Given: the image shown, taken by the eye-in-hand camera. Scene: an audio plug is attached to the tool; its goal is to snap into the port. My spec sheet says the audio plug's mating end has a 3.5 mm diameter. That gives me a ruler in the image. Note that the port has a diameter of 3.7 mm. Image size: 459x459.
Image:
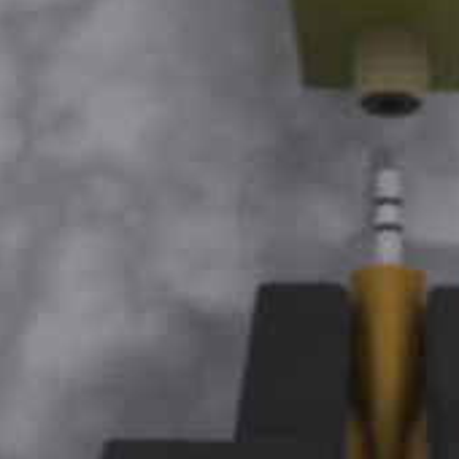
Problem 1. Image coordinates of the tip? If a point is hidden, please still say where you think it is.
(389, 170)
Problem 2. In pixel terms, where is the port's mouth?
(390, 104)
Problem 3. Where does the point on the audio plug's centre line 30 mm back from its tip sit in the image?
(386, 400)
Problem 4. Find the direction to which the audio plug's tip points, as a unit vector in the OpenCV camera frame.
[0.01, -0.97, 0.26]
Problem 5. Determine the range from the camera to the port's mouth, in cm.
13.3 cm
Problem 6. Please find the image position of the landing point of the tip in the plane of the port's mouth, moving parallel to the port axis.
(389, 117)
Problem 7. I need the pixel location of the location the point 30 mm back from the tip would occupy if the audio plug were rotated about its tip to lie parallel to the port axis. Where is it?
(386, 400)
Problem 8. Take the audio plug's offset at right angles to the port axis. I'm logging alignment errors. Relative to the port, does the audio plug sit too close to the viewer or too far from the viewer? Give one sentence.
It sits too far from the viewer.
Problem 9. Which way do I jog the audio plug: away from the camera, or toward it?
toward
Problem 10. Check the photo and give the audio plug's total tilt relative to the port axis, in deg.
0°
